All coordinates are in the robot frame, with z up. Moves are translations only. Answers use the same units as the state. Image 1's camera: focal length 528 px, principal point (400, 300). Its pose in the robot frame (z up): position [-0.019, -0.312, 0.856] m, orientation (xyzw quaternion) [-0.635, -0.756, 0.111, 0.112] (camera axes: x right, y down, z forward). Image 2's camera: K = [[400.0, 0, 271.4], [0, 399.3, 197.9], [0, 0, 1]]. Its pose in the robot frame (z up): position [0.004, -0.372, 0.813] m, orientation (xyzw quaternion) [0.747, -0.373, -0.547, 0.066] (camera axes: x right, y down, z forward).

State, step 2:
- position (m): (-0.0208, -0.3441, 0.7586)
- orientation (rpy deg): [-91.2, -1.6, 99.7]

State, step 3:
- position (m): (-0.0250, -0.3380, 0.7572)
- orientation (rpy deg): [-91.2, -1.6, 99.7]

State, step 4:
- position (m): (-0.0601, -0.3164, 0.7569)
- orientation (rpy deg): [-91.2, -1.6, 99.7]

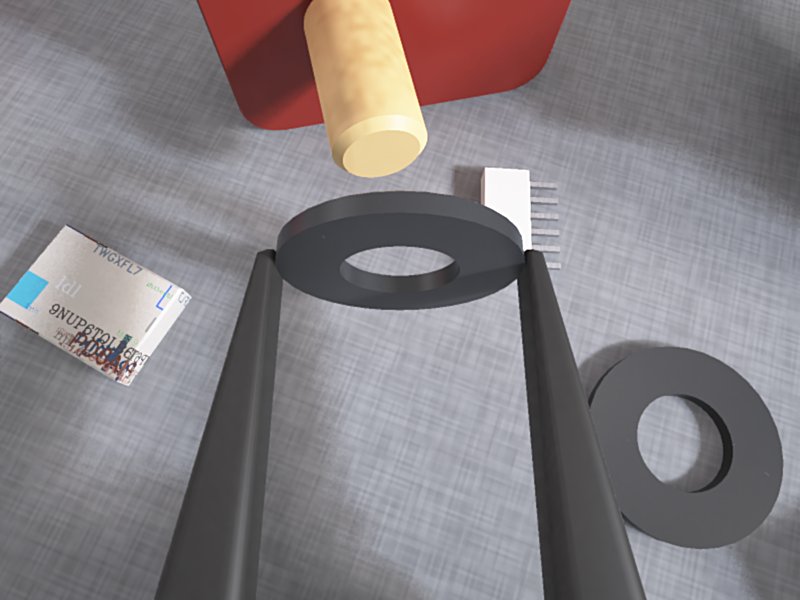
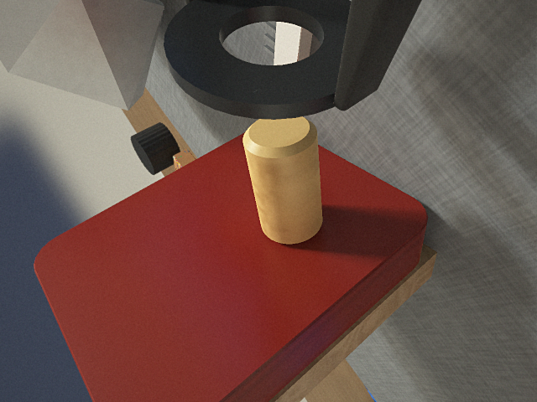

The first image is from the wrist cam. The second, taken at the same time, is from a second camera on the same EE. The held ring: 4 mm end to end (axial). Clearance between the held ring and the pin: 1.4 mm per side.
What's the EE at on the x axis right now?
-0.0601 m
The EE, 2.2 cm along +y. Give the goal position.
(-0.0601, -0.2944, 0.7569)
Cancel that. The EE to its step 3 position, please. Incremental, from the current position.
(0.0351, -0.0216, 0.0003)
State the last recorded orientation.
[-91.2, -1.6, 99.7]
